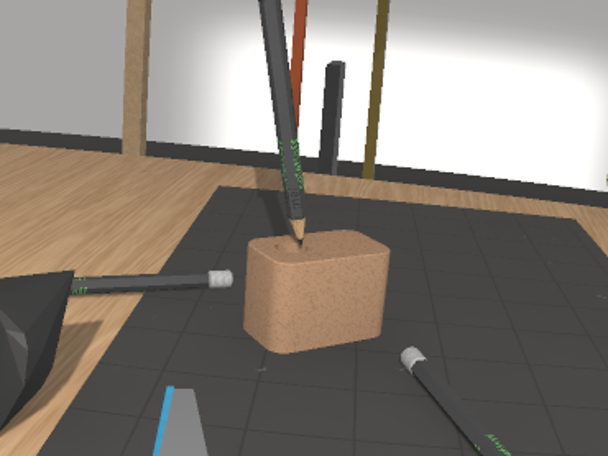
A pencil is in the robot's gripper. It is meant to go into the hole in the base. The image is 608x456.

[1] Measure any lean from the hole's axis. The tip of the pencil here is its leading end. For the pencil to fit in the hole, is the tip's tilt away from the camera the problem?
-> Yes
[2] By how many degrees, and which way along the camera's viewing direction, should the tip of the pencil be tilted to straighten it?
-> 10° toward the camera
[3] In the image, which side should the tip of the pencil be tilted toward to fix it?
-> Left
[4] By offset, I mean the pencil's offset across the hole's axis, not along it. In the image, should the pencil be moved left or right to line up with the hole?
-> Left
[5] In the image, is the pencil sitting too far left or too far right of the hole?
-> Right
